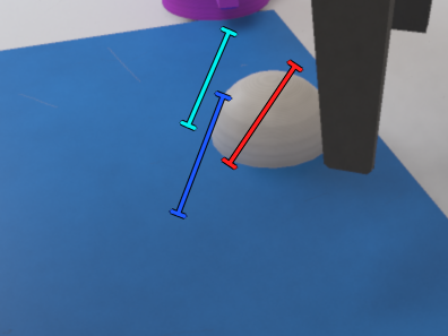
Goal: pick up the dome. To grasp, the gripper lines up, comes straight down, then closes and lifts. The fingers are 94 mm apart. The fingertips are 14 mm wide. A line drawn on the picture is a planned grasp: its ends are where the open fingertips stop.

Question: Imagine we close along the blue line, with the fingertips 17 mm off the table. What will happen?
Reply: A finger hits the dome on the way in.
